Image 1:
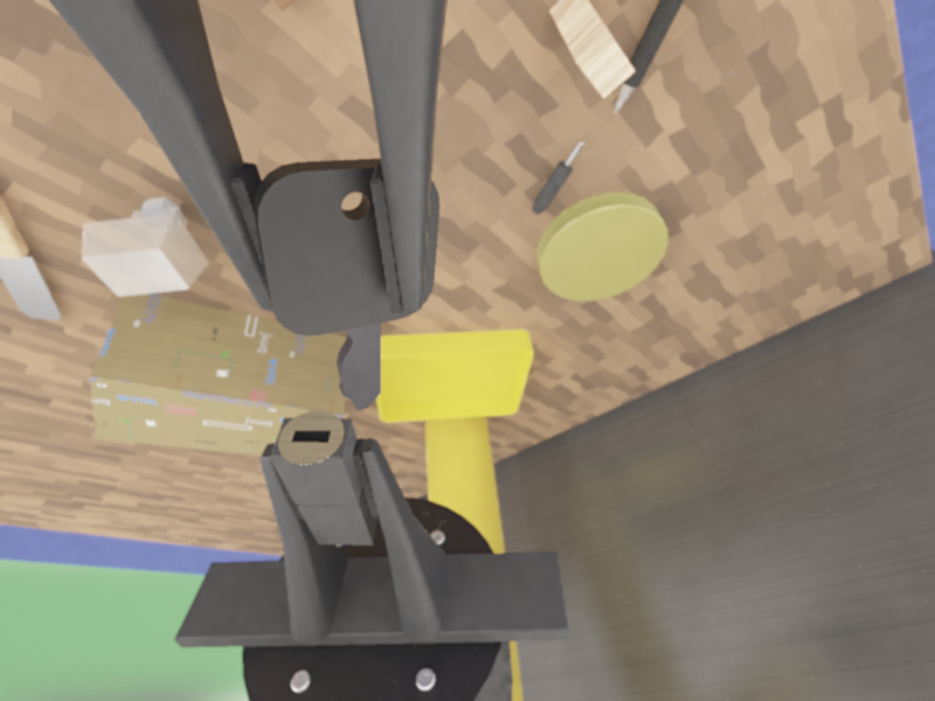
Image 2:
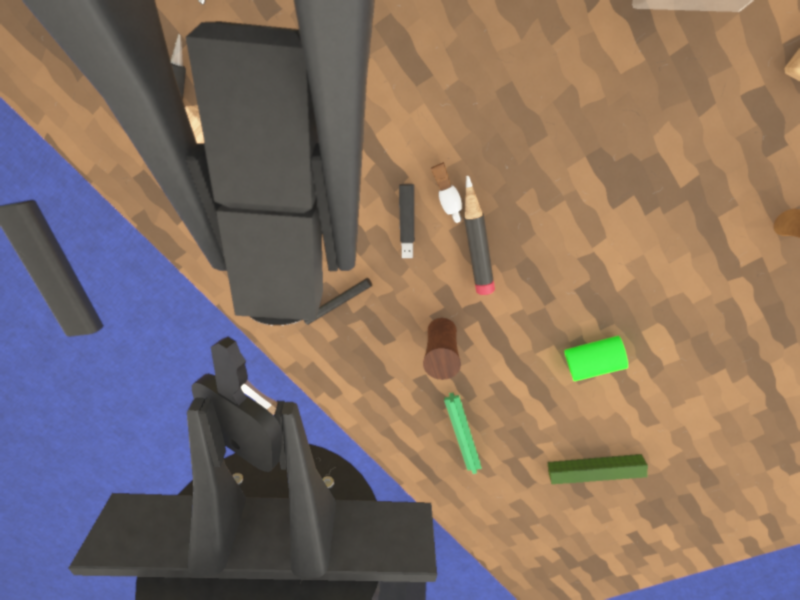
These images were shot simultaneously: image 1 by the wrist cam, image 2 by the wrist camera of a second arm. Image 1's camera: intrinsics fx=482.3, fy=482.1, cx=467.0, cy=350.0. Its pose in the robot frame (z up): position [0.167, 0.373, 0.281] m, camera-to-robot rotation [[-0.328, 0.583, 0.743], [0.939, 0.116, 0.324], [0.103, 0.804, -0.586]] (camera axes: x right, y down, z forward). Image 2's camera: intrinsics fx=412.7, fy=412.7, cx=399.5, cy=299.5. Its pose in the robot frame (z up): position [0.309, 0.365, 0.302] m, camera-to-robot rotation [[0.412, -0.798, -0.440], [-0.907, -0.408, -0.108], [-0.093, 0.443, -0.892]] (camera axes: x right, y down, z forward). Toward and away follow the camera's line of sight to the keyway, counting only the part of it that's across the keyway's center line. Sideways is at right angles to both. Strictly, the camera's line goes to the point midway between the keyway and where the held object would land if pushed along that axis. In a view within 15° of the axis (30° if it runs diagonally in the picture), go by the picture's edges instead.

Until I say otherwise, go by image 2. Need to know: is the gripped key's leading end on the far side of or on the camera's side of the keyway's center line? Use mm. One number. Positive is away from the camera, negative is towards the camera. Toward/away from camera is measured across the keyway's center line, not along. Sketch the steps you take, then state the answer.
Image 2: tip at [227, 342], keyway at [281, 303]
Image 1: tip at [360, 404], keyway at [311, 436]
Let g be the gap along the axis, d the offset away from image 2's camera, and s the offset to the right in image 2
s ≈ -11.3 mm
In image 2 it looks 6.9 mm out along the axis: 0.82 g - 0.58 d - 0.05 s = 6.9
In image 1 it looks 1.9 mm out along the axis: 0.61 g + 0.5 d + 0.62 s = 1.9
Solving: g = 10.9 mm, d = 4.5 mm
Final answer: 4.5
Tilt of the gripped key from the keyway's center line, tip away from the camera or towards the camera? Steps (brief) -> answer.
Tip at [227, 342]
30 mm back along its center line: [236, 418]
If it were straight, that would be at [245, 433]
The difference has a component of 15.4 px away from the camera
At about 3.12 px/mm, that's 15.4 / 3.12 = 4.9 mm
Its back end leans asin(4.9 / 30) = 9° that way, so its tip points towards the camera
Final answer: Towards
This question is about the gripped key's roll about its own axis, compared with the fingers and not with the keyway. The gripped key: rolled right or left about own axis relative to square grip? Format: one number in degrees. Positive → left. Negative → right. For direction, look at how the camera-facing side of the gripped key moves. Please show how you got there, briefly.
Across its tip, its midline runs from [222, 346] to [232, 338]
Square in the fingers, that would run from [225, 347] to [229, 337]
So it's rolled about 29° left
Final answer: 29
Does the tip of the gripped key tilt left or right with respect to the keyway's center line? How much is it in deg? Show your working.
Tip at [227, 342]
30 mm back along its center line: [236, 418]
If it were straight, that would be at [245, 433]
The difference has a component of 7.3 px left
At about 4.3 px/mm, that's 7.3 / 4.3 = 1.7 mm
Its back end leans asin(1.7 / 30) = 3° that way, so its tip points right
Final answer: 3 deg right
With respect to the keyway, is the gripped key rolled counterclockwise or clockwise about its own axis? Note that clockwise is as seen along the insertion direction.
Counterclockwise
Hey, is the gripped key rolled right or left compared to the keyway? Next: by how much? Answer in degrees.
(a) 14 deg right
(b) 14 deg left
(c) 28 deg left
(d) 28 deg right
c
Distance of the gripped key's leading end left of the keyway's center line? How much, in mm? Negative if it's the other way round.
11.3
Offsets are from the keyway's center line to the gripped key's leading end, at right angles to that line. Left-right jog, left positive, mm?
-11.3 mm
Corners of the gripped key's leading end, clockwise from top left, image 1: [352, 401], [363, 398], [368, 407], [356, 410]
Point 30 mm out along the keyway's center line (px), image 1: [268, 333]
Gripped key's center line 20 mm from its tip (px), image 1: [356, 319]
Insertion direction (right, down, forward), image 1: [0.00, 0.69, 0.72]
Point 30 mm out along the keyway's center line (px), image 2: [291, 407]
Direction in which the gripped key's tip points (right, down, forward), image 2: [0.20, -0.72, -0.66]
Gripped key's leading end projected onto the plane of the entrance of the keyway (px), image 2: [218, 299]
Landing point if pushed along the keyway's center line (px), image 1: [369, 436]
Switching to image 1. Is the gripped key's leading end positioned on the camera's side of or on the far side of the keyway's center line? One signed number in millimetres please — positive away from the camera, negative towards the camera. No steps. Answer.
-5.2
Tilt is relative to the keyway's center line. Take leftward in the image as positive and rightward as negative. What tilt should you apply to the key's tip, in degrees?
-9°
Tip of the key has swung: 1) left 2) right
1
